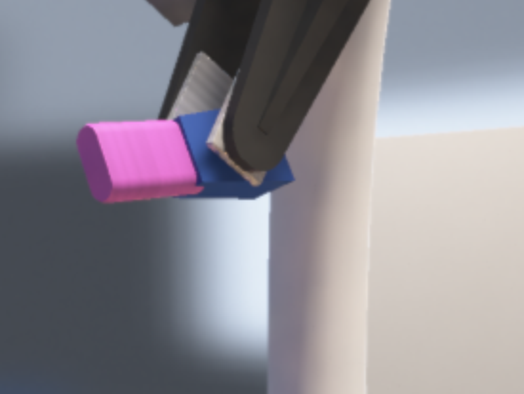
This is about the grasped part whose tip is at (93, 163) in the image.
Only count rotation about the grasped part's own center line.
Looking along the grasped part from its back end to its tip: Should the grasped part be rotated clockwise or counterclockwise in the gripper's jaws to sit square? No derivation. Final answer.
counterclockwise
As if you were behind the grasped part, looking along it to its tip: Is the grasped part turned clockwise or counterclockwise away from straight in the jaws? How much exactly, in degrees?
clockwise, 17°
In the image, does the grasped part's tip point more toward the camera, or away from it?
toward
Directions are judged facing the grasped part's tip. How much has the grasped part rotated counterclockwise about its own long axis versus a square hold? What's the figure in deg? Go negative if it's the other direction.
17
